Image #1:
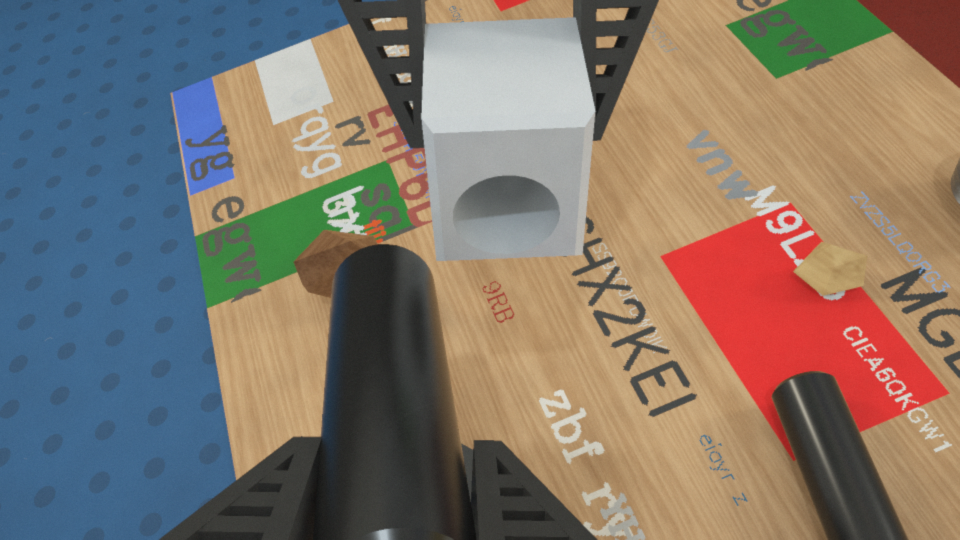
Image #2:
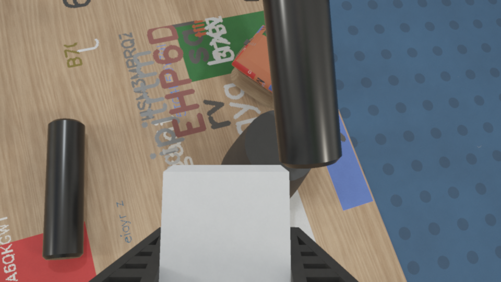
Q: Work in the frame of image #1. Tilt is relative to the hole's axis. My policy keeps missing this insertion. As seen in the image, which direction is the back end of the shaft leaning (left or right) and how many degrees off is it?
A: Right, 5 degrees
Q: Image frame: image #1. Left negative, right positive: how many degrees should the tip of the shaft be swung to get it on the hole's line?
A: 5°
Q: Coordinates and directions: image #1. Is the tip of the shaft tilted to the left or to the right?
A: The tip is tilted to the left.
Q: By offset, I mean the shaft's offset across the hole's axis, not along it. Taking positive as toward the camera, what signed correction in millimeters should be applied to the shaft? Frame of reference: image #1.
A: +17 mm
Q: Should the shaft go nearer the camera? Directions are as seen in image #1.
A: Yes
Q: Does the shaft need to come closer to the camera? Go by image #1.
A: Yes.
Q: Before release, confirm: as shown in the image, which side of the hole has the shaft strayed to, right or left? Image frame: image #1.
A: Left
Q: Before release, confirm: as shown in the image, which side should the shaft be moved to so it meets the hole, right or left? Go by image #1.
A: Right
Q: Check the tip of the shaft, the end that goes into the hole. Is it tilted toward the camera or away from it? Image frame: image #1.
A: Away from it
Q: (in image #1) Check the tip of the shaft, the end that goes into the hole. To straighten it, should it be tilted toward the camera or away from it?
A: Toward the camera
